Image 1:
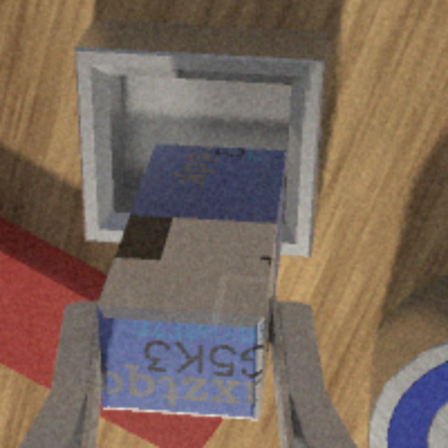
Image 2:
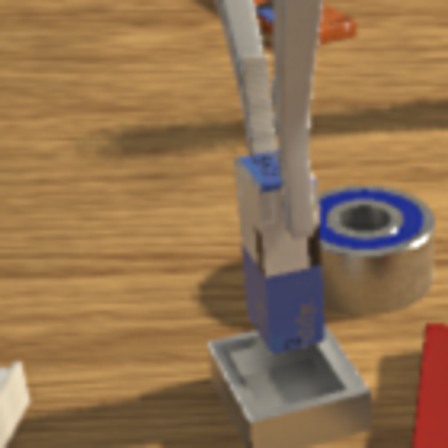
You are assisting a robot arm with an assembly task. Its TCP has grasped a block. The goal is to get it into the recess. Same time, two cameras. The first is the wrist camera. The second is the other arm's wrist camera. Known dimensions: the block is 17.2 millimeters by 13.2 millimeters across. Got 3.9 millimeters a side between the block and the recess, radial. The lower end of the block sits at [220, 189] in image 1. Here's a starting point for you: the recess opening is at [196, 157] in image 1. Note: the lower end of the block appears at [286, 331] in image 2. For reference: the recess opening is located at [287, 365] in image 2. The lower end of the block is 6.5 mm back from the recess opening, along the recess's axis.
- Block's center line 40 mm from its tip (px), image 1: [182, 355]
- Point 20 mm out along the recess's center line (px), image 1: [172, 223]
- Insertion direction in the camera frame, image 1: [0.15, -0.54, 0.83]
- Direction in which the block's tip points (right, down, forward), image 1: [0.12, -0.54, 0.83]
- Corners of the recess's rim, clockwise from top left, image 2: [228, 346], [310, 327], [347, 384], [262, 406]
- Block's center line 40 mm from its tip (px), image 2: [275, 178]
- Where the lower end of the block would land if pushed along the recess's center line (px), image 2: [287, 353]
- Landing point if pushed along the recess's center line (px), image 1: [226, 169]

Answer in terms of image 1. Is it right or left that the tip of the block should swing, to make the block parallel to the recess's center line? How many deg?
Right, 2 degrees

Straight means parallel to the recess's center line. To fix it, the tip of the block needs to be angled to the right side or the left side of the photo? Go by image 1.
It needs to be angled to the right side.

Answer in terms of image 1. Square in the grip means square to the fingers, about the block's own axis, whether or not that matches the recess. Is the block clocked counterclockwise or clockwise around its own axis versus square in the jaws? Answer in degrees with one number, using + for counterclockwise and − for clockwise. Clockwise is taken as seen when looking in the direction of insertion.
0

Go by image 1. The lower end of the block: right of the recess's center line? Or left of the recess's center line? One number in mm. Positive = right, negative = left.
4.5

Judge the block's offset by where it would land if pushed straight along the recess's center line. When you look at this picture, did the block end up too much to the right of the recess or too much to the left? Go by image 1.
right

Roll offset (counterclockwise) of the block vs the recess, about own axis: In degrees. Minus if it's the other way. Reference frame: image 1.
0

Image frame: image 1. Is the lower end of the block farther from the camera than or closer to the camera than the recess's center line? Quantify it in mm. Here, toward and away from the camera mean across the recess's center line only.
Farther, 0.3 mm

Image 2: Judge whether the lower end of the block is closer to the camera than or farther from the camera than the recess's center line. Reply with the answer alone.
Farther

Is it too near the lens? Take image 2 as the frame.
No
